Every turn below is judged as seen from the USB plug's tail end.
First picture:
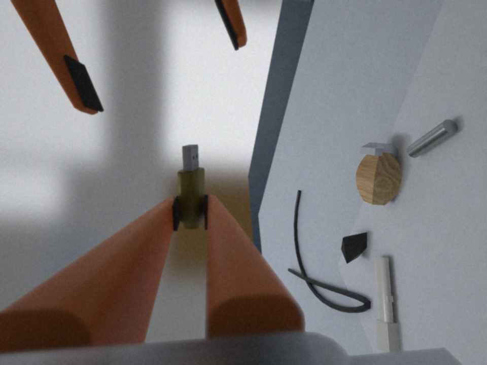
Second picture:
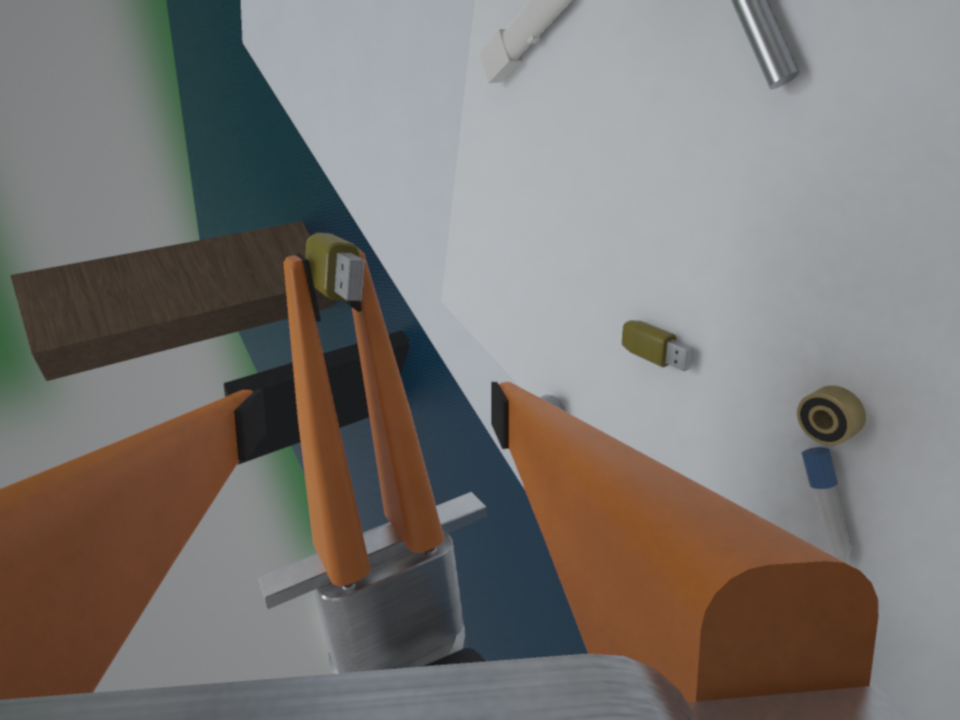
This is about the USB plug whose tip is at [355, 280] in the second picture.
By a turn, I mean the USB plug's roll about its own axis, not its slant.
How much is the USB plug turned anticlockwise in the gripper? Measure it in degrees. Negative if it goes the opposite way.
15
